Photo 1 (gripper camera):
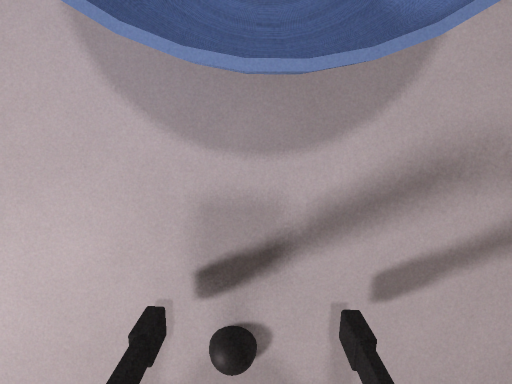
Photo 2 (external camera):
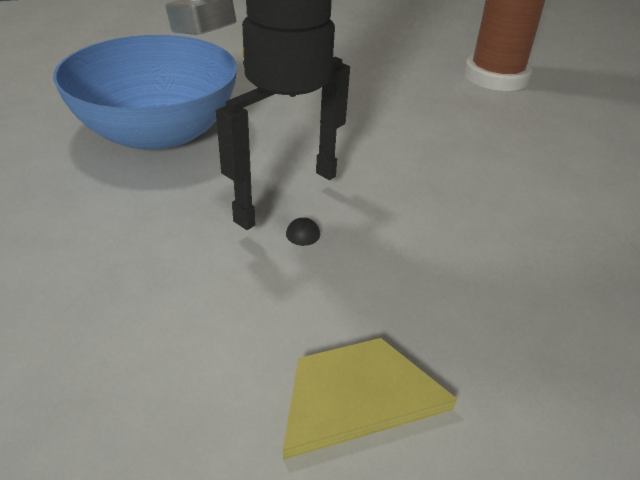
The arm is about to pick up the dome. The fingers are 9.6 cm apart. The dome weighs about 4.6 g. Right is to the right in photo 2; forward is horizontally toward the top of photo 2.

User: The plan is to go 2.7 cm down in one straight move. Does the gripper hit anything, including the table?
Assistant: Yes
